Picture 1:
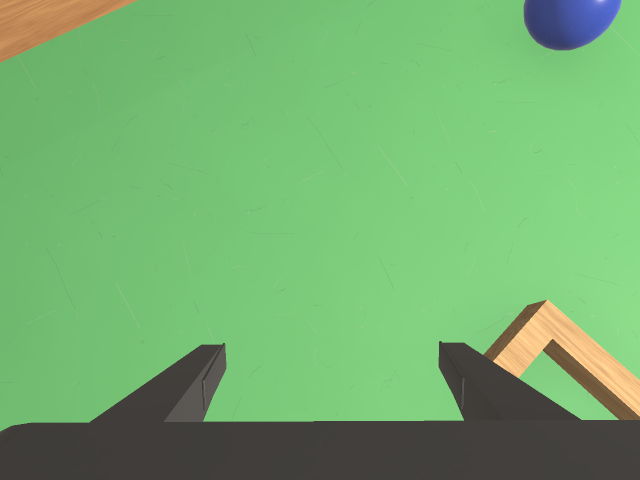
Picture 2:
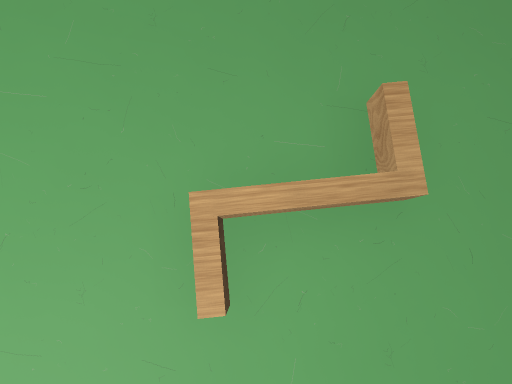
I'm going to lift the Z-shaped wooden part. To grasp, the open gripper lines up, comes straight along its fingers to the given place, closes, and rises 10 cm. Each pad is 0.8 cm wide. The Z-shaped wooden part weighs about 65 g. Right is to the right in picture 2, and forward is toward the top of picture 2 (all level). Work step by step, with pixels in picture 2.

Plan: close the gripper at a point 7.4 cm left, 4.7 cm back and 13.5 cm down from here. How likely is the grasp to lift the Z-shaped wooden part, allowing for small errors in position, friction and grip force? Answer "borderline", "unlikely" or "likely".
Open fingertips: [351, 126] and [408, 54]
Their height above the table: 1.9 cm
Way in: clear.
The fingers overlap it by 0.8 cm from their tips.
They meet a corner or a slope.
That's too steep for friction to hold.
Answer: unlikely
